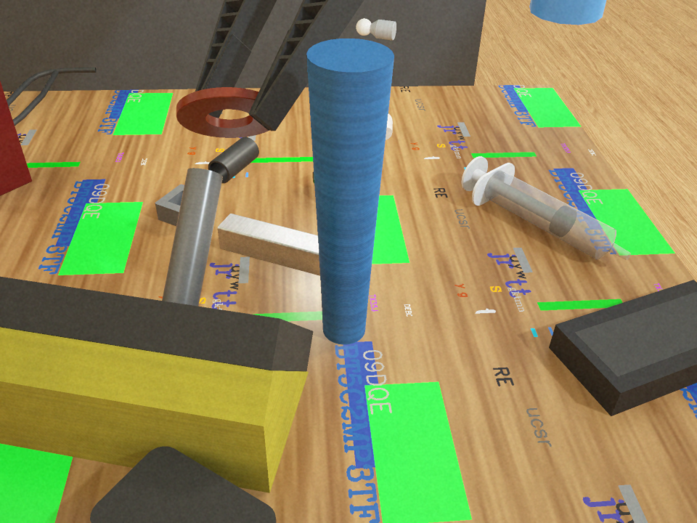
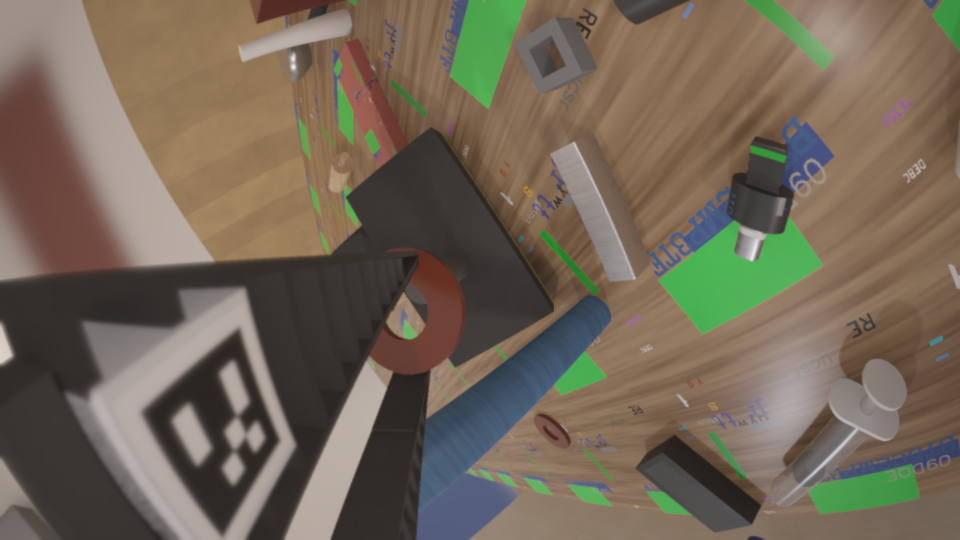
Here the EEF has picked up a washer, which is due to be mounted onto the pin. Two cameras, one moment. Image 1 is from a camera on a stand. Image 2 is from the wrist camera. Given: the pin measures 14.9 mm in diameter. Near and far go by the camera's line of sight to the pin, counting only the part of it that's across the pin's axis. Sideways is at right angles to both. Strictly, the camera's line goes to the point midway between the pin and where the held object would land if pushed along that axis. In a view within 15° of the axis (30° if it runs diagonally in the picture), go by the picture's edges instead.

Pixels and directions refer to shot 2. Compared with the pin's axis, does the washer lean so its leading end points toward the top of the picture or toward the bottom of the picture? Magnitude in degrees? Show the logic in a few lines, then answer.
Leading end at [407, 310]
10 mm back along its center line: [393, 312]
If it were straight, that would be at [396, 318]
The difference has a component of 6.6 px toward the top of the picture
At about 3.03 px/mm, that's 6.6 / 3.03 = 2.2 mm
Its tail end leans asin(2.2 / 10) = 13° that way, so its leading end points toward the bottom of the picture
So: 13° down

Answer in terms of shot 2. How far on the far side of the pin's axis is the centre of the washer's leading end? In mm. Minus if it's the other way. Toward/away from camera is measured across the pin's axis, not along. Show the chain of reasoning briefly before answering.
Shot 2: leading end at [407, 310], pin at [420, 286]
Shot 1: leading end at [229, 119], pin at [205, 173]
Let g be the gap along the axis, d the offset away from shot 2's camera, and s the offset downward in shot 2
s ≈ 5.2 mm
In shot 2 it looks 8.3 mm out along the axis: 0.4 g + 0.91 d - 0.04 s = 8.3
In shot 1 it looks 25.1 mm out along the axis: 0.97 g + 0.21 d + 0.09 s = 25.1
Solving: g = 25.8 mm, d = -2.0 mm
So: -2.0

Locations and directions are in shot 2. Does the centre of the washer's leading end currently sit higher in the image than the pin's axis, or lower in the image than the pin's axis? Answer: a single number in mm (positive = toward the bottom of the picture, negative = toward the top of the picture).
5.2

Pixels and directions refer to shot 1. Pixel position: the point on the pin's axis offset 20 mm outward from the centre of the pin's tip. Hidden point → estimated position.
[213, 128]

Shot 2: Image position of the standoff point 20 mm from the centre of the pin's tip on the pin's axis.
[401, 297]

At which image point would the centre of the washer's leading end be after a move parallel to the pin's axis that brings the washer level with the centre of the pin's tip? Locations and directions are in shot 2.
[431, 295]

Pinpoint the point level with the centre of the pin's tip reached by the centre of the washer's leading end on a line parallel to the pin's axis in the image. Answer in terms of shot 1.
[218, 176]
